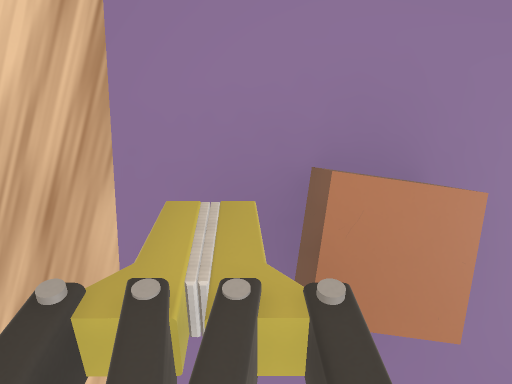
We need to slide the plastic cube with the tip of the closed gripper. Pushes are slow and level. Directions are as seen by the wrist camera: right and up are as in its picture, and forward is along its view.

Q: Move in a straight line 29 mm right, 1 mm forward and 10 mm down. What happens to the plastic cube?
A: It slides, and turns counterclockwise by about 35° (seen from above).

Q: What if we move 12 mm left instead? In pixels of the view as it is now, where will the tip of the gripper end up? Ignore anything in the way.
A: (162, 225)
